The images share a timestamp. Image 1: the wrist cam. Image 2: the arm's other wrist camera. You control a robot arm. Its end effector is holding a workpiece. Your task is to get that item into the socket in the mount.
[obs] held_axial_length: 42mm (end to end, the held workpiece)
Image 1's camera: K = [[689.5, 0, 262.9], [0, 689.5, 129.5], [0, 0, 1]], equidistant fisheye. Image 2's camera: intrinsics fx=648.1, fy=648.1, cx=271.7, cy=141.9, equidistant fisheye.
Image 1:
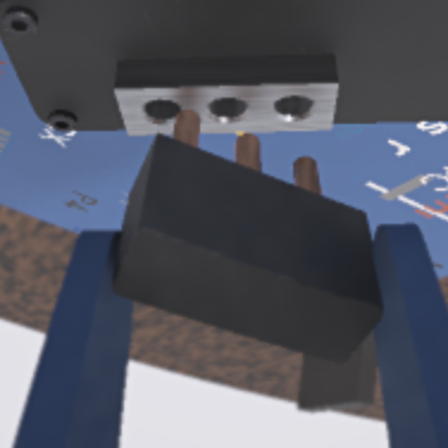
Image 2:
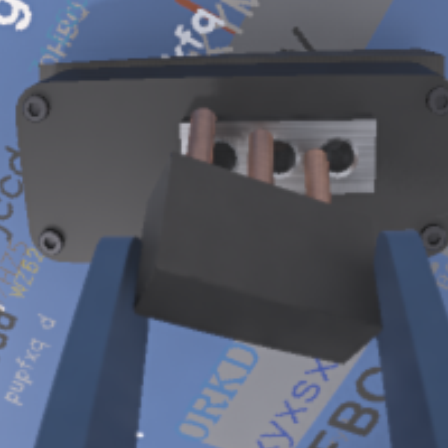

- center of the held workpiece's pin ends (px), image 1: [247, 143]
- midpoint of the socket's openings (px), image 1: [227, 110]
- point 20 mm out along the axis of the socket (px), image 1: [228, 209]
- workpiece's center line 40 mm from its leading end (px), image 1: [250, 295]
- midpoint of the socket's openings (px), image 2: [278, 158]
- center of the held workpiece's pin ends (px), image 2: [260, 138]
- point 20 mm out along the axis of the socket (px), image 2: [280, 189]
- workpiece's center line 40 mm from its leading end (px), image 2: [260, 313]
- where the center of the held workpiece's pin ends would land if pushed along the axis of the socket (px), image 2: [261, 133]
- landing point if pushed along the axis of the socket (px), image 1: [247, 125]
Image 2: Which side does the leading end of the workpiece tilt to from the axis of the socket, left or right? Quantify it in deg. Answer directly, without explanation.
0°
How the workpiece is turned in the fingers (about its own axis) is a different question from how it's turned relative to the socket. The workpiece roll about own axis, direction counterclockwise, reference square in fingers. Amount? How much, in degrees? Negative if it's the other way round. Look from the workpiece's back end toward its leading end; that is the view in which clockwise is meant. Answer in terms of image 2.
-26
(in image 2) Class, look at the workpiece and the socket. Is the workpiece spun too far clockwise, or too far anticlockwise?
clockwise
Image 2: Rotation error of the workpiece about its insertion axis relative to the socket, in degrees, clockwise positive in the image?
+27
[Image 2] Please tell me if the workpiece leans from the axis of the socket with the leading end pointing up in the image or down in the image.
up
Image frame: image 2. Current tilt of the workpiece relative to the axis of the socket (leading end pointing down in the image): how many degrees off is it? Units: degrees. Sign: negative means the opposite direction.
-27
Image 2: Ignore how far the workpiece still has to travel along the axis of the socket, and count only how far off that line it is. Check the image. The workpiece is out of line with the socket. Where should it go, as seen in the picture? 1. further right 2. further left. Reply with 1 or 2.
1
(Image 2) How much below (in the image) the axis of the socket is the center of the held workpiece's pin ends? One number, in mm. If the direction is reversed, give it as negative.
-5.2
